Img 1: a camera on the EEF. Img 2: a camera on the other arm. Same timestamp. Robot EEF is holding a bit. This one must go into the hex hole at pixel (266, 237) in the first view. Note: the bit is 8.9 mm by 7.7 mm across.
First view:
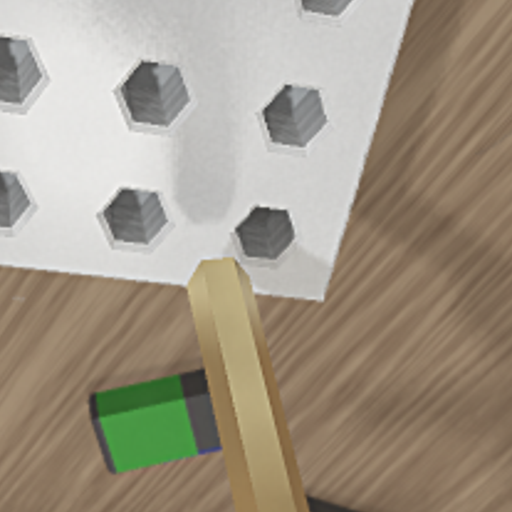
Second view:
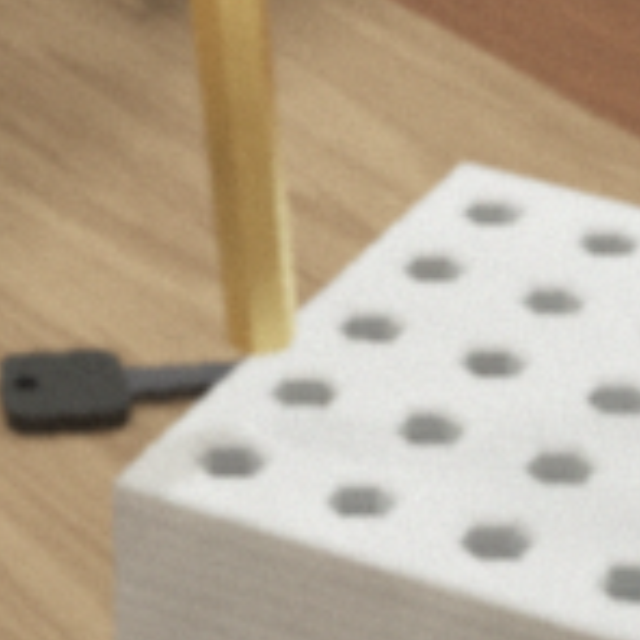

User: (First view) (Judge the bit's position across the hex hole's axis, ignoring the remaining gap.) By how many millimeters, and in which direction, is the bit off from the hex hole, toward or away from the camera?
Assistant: 3.3 mm toward the camera
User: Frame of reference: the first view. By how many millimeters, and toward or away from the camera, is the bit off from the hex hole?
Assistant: 3.3 mm toward the camera.
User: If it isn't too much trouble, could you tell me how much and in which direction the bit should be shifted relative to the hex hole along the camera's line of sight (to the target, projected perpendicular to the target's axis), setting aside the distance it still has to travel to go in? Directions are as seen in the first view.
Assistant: 3.3 mm away from the camera
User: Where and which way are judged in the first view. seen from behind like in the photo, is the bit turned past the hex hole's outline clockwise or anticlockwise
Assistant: anticlockwise
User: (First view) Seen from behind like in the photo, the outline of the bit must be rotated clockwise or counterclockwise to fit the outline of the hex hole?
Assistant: clockwise
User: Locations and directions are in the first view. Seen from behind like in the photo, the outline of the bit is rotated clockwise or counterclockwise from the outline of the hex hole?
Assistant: counterclockwise
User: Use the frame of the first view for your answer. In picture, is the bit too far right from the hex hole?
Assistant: No
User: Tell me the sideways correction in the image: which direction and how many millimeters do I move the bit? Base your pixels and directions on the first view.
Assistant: Right, 8.3 mm
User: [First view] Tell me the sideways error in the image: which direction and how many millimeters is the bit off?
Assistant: Left, 8.3 mm
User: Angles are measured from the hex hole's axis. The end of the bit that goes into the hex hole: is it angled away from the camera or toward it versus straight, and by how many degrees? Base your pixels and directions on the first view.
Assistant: Toward the camera, 7°
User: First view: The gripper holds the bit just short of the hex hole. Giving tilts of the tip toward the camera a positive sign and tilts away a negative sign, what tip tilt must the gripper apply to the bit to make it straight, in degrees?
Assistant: -7°
